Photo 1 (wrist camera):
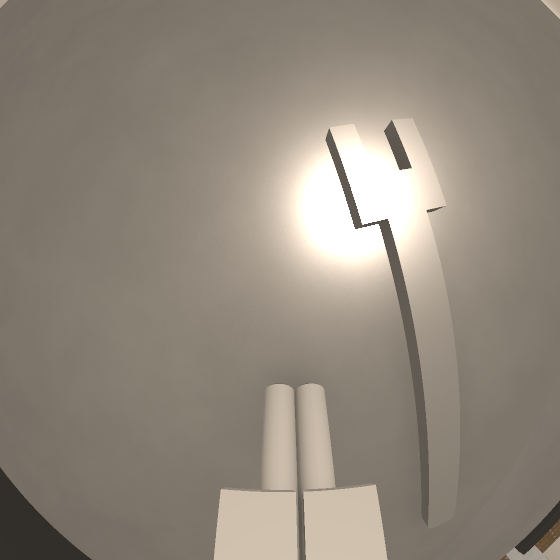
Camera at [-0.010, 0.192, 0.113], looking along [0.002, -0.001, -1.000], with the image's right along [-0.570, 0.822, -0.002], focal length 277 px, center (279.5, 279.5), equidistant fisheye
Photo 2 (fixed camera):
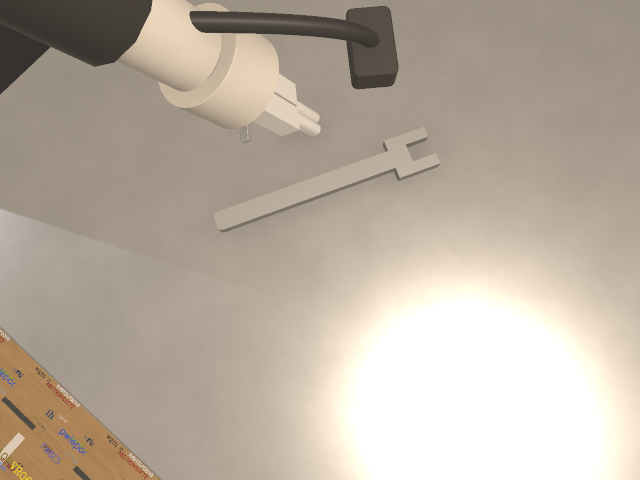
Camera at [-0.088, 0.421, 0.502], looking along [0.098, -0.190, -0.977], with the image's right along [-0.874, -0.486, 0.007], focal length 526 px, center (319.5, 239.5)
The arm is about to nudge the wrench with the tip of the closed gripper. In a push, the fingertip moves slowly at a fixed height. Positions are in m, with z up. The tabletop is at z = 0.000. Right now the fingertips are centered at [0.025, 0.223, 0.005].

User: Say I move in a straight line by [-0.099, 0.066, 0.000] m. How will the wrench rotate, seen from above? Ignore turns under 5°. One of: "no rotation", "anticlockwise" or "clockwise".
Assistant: clockwise
